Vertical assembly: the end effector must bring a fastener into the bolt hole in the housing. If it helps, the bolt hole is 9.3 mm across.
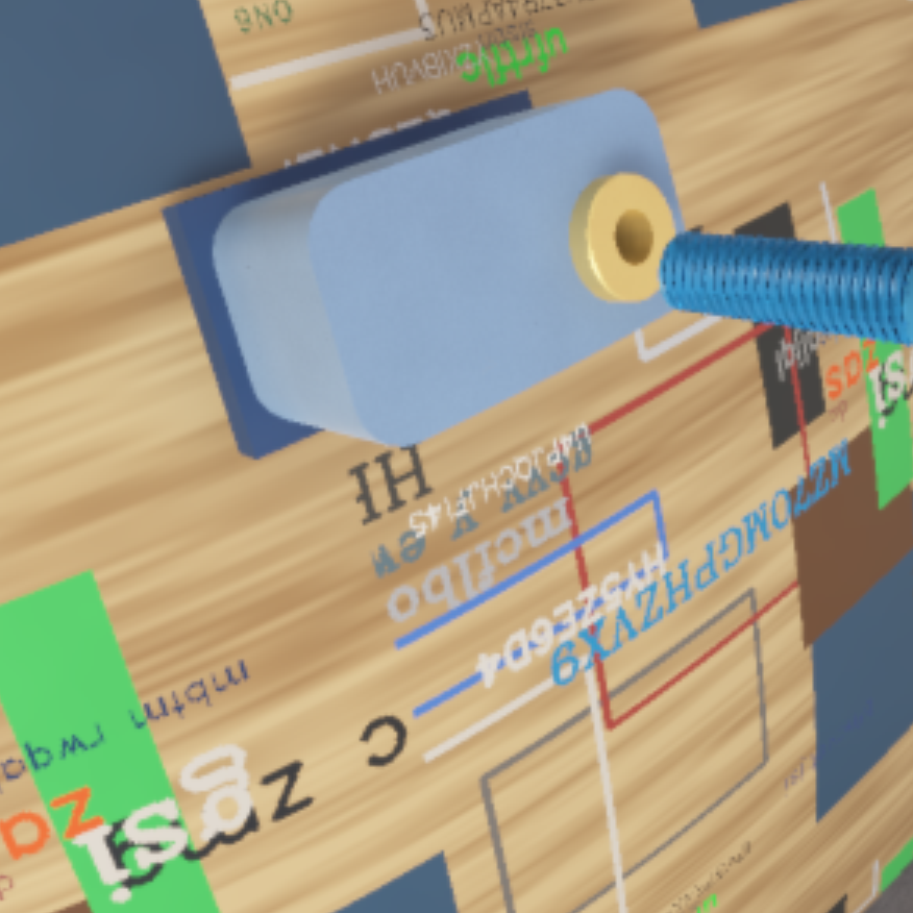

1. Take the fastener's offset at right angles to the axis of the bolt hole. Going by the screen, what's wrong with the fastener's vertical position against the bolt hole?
It's low

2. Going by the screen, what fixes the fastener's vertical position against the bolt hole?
Bring it higher

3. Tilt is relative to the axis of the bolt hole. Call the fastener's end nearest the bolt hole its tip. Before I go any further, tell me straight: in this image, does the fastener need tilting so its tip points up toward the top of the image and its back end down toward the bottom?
No

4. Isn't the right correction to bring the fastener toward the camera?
No

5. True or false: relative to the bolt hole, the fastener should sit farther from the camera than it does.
True
